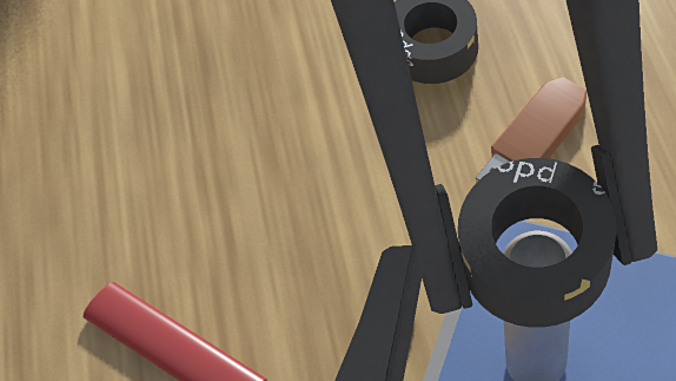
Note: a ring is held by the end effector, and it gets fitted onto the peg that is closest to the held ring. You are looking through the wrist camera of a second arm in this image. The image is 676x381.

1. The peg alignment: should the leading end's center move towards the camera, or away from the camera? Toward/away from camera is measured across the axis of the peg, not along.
Away
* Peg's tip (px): [537, 260]
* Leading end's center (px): [536, 256]
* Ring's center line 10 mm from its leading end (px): [536, 236]
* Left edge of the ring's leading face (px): [461, 256]
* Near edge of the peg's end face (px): [537, 286]
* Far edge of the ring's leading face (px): [537, 191]
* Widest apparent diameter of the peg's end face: 57 px
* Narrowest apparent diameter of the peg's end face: 52 px
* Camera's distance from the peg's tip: 23.5 cm
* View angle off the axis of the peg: 26°
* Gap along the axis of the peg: 3.7 mm
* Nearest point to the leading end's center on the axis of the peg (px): [537, 252]
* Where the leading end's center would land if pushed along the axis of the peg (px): [536, 264]
